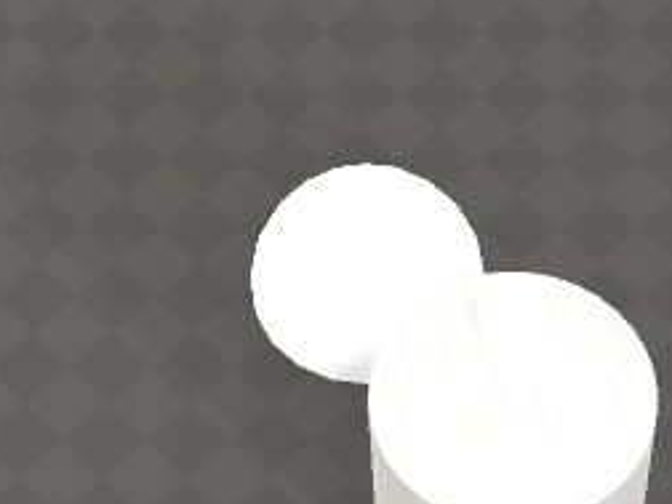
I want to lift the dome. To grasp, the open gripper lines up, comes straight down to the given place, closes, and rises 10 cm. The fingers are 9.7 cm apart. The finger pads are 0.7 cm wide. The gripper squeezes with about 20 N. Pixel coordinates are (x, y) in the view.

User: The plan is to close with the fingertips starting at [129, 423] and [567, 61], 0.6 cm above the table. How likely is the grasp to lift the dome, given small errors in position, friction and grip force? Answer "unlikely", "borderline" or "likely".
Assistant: borderline
